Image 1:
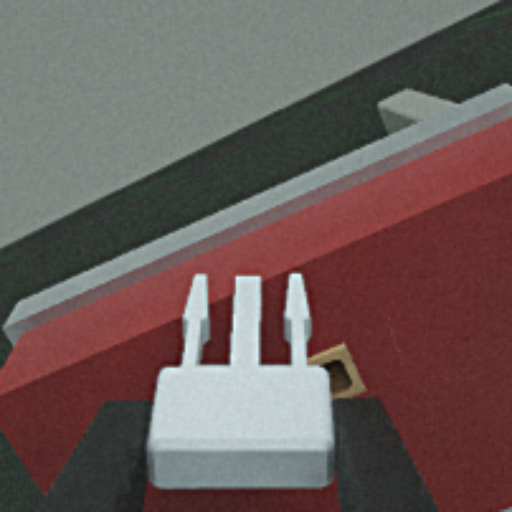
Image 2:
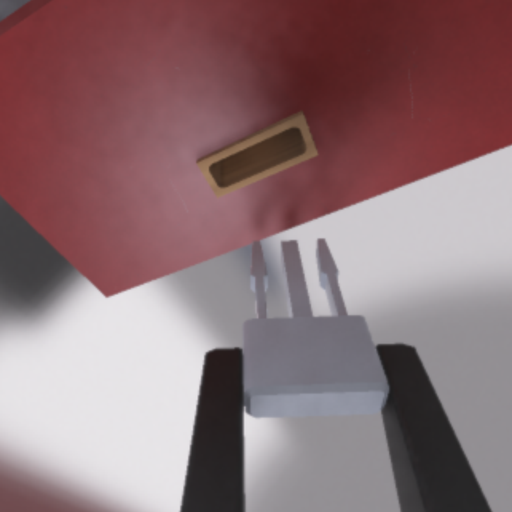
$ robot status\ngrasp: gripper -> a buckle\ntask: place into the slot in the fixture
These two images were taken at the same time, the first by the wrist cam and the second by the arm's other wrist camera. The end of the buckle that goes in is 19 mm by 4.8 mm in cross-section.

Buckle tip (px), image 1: (248, 287)
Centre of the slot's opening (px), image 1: (293, 394)
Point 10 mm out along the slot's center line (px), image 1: (295, 421)
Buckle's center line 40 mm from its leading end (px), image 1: (242, 435)
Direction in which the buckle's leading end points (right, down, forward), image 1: [-0.01, -0.53, 0.85]
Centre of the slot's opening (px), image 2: (256, 159)
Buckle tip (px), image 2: (288, 248)
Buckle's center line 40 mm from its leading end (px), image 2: (310, 373)
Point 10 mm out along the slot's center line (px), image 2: (258, 186)
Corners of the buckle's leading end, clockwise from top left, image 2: (252, 240), (325, 237), (323, 255), (252, 257)
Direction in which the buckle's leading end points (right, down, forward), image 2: [-0.02, -0.67, 0.75]
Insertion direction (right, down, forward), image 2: [-0.01, -0.77, 0.64]
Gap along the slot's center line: 3 mm
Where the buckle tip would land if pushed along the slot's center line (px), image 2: (287, 238)
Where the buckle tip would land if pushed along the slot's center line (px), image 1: (248, 280)
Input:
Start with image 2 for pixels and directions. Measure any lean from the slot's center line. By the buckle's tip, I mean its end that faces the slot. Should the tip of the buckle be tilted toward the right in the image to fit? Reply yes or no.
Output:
yes
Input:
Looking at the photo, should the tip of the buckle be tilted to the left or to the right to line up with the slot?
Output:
To the right.
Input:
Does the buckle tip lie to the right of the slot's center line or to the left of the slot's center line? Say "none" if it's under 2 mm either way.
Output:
Right
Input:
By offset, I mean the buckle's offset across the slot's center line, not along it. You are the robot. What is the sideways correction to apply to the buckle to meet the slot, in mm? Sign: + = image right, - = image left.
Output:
-5 mm
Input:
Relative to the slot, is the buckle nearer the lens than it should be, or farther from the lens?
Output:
Farther
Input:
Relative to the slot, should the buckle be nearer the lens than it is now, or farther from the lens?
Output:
Nearer
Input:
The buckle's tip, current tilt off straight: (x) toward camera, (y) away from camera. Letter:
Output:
y
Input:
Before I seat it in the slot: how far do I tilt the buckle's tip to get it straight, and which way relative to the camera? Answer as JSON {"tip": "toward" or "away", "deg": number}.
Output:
{"tip": "toward", "deg": 8}
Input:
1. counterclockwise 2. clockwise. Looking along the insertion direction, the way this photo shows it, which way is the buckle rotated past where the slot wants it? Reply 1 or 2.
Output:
2
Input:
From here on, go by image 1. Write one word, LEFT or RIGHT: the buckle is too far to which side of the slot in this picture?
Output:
LEFT
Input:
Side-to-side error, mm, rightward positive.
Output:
-7 mm
